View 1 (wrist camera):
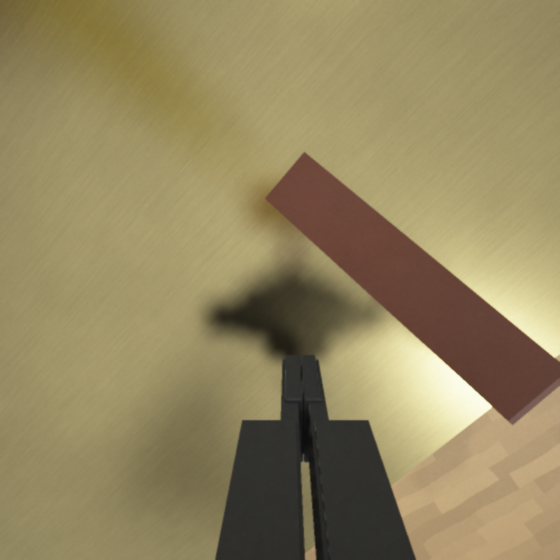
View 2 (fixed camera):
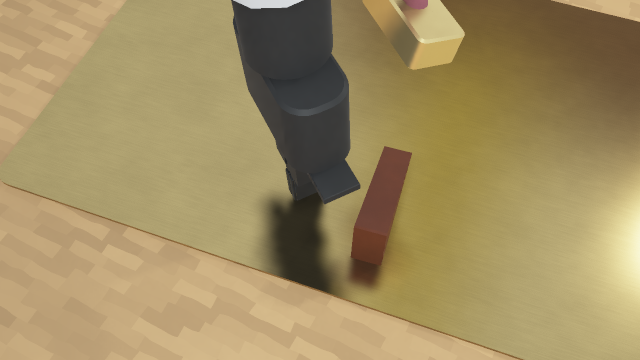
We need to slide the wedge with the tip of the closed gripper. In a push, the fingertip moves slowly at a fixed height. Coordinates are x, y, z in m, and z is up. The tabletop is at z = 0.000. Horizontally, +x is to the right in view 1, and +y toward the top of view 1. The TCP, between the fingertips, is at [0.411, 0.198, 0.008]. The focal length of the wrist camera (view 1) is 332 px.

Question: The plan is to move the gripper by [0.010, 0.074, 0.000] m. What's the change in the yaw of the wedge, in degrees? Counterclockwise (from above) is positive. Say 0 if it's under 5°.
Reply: -24

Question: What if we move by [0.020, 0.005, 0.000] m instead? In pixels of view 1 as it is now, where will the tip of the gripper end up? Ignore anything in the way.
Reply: [350, 371]
